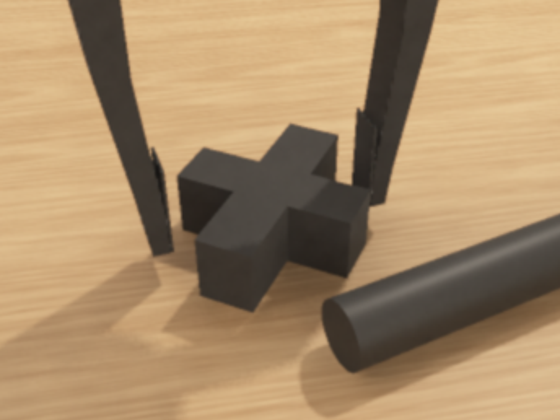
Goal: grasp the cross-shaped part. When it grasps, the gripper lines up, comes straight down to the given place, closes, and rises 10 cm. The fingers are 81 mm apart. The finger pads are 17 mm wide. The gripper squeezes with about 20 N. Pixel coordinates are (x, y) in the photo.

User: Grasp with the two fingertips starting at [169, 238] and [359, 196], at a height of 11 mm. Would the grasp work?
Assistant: Yes
